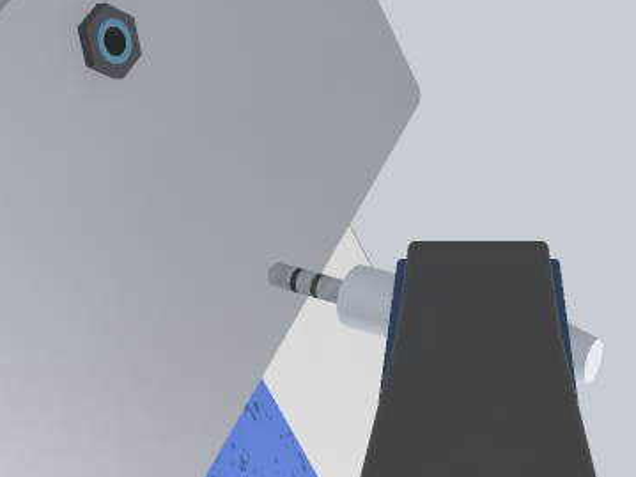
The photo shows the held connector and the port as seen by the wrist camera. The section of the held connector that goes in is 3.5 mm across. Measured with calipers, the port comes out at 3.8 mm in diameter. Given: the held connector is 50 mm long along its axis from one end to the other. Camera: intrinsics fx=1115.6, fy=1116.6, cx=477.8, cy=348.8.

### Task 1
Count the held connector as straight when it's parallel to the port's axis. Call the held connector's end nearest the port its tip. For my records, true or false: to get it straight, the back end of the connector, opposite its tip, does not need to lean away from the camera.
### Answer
True

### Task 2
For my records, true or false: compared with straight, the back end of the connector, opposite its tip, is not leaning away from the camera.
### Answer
False

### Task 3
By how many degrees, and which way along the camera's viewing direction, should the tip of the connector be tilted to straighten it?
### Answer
4° away from the camera

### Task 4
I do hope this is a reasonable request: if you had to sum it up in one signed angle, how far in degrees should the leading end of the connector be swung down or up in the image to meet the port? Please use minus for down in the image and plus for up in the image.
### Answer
-8°

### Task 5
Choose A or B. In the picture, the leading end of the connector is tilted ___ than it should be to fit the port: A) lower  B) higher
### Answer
B

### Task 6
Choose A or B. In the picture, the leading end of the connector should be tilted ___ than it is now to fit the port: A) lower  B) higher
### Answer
A

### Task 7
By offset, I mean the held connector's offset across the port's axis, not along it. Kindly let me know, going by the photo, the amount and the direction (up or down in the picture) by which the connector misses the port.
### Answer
Down, 30.3 mm

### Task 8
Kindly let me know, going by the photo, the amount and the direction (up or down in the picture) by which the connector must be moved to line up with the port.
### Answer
Up, 30.3 mm

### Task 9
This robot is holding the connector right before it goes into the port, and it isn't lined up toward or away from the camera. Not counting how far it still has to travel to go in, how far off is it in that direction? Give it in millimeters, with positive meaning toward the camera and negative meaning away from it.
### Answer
-18.6 mm

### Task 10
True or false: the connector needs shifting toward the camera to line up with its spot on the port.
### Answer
True
